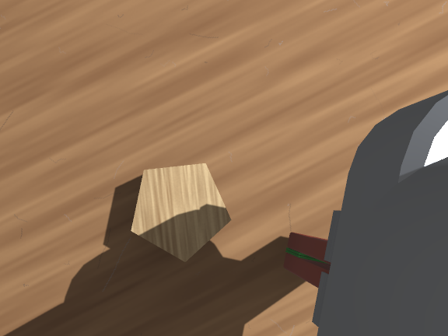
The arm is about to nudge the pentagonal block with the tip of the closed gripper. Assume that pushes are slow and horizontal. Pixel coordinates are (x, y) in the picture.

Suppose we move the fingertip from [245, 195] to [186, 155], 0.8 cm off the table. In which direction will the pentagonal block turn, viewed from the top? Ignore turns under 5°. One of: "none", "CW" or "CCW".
CCW

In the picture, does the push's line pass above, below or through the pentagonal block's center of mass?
Above it

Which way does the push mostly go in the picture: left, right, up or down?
left
